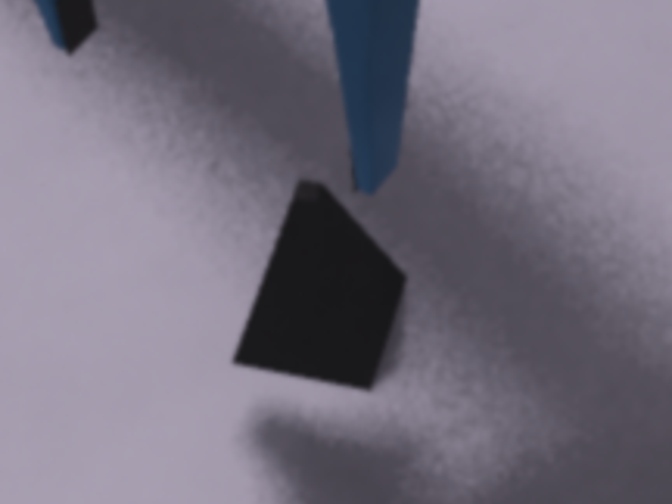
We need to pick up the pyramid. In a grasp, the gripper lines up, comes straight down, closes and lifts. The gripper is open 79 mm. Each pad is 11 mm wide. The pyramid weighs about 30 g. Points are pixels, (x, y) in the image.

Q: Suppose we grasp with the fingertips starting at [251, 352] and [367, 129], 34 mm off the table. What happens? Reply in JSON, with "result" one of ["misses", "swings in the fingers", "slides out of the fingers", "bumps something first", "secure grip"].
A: {"result": "secure grip"}
